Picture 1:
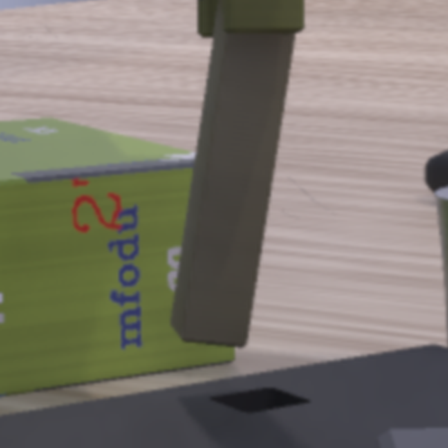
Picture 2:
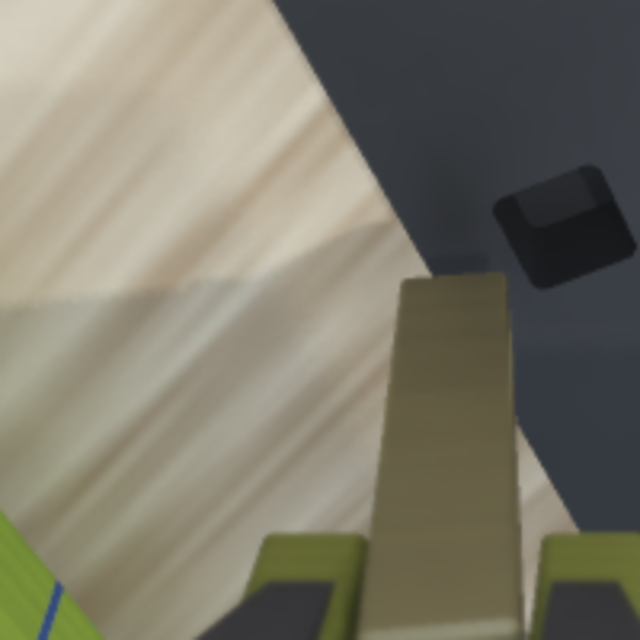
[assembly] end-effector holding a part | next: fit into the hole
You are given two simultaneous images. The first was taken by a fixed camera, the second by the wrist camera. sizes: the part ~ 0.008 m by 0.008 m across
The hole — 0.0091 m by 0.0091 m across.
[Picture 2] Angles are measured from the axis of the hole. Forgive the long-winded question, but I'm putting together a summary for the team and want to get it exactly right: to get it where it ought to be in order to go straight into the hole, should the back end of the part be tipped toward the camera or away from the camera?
Away

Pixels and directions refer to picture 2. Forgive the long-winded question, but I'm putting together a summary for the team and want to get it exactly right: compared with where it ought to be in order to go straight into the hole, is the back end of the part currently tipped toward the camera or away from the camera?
Toward

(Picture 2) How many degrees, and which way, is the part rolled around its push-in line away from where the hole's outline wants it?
20.5° clockwise.

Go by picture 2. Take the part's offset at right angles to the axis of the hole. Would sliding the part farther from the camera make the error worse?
Yes

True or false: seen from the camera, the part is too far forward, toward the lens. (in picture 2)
False

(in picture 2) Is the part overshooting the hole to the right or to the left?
left

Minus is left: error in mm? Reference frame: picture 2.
-8.5 mm

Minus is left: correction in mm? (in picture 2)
8.5 mm
